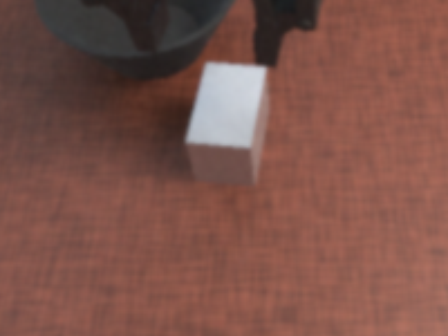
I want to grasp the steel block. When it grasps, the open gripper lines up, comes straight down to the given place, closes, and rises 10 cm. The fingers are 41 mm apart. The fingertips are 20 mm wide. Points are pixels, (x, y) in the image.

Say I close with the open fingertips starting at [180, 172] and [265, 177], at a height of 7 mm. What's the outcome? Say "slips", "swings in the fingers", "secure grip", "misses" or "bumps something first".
secure grip
